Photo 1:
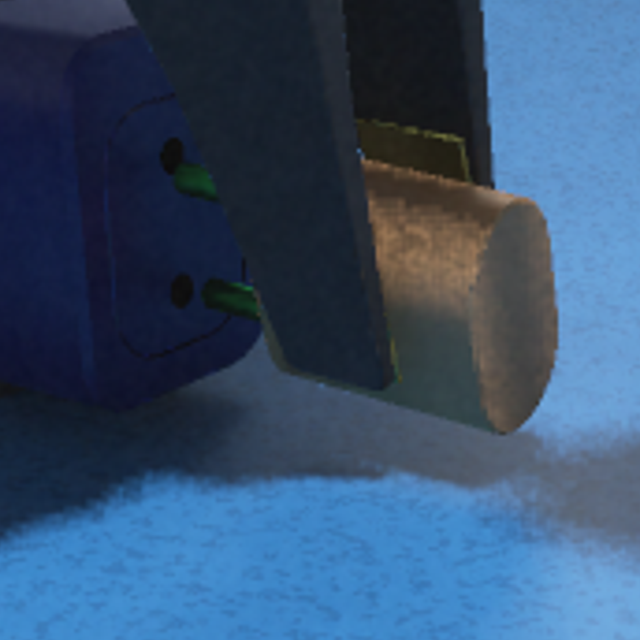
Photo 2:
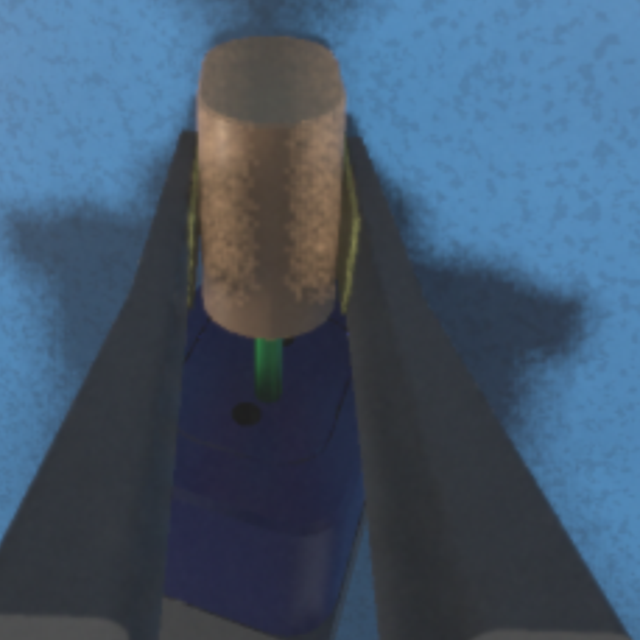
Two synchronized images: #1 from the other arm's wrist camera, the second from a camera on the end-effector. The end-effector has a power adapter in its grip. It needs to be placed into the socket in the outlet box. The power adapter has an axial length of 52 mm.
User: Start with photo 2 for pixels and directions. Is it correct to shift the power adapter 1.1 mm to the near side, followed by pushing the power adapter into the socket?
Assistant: Not yet. Tilt the power adapter's back end 2° right and 5° to the near side, pivoting on its leading end. Twist it 19° clockwise, as seen from its back end. Then make that move, and slide it straight in.
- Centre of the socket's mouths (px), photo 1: (177,224)
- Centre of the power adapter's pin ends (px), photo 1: (194,235)
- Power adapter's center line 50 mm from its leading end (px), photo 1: (502,316)
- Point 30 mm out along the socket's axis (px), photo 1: (348,260)
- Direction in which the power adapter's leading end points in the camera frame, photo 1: [-0.86, -0.32, 0.41]
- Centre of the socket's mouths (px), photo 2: (264,373)
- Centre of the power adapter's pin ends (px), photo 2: (267,356)
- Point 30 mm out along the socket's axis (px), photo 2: (273,235)
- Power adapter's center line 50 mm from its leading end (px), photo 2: (270,89)
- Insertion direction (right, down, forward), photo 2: [-0.03, 0.84, 0.54]
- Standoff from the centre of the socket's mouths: 3.0 mm
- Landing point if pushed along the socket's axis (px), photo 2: (266,368)
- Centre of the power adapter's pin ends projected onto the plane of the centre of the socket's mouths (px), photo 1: (178,232)
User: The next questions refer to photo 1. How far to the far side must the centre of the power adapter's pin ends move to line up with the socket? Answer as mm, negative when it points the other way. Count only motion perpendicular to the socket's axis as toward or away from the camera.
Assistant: -0.4
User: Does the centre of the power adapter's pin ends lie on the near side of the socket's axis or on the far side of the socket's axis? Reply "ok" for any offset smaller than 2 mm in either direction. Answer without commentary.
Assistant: ok
